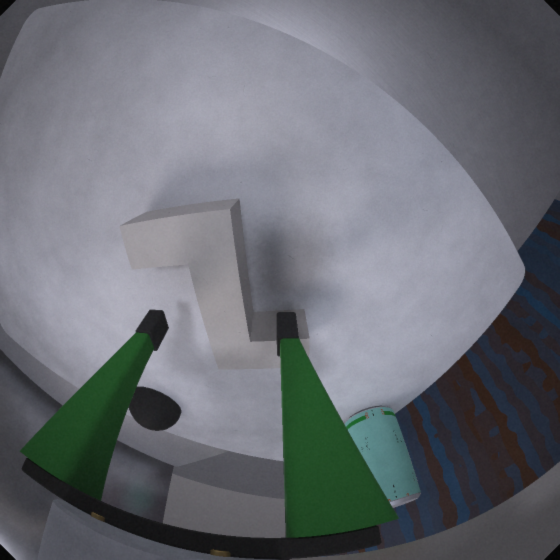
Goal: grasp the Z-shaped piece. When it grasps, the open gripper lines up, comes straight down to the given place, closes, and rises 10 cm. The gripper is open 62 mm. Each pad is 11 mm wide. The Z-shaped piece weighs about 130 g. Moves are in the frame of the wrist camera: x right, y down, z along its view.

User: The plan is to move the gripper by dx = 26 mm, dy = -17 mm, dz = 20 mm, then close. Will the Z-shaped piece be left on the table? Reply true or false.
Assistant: true

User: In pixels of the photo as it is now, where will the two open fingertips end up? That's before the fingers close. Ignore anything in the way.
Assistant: [218, 288] and [320, 288]

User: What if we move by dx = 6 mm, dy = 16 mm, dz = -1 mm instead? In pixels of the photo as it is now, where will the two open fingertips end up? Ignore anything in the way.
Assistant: [177, 347] and [288, 351]

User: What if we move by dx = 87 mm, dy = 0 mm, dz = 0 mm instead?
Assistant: [324, 322] and [422, 317]

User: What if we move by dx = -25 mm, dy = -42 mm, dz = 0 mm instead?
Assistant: [131, 247] and [229, 243]

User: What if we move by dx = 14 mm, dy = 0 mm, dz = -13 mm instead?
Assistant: [180, 324] and [306, 326]
